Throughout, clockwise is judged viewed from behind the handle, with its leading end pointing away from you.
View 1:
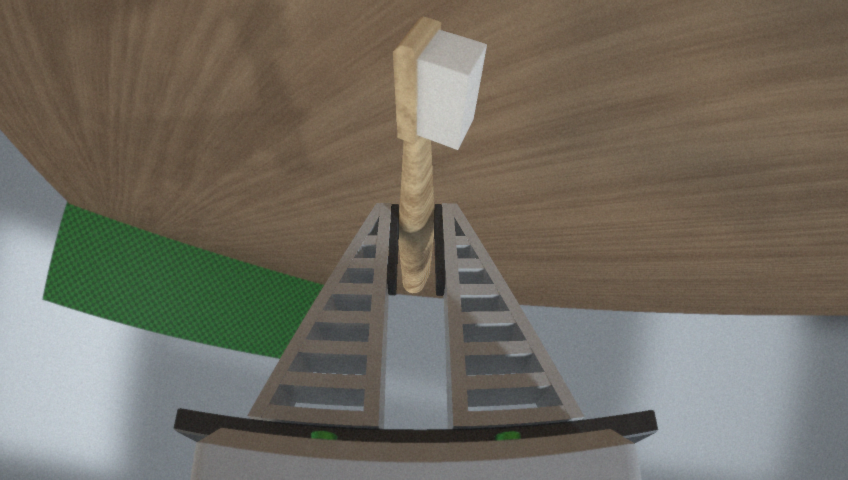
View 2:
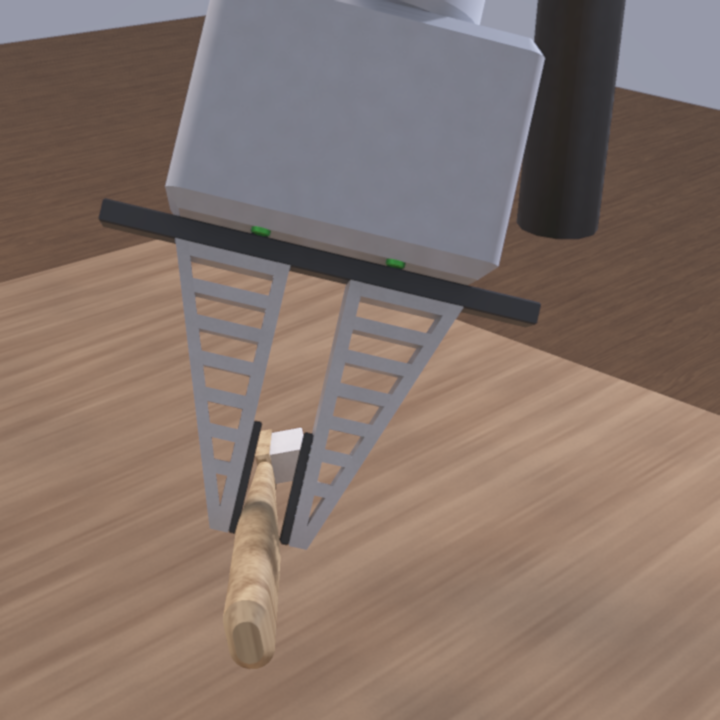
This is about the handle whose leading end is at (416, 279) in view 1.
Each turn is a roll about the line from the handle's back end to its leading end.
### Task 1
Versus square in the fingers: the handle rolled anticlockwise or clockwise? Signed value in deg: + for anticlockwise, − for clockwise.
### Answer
-24
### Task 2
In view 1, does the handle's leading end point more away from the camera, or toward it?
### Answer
away
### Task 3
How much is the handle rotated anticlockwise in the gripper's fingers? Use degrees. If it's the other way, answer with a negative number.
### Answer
-24
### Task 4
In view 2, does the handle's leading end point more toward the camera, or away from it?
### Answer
toward
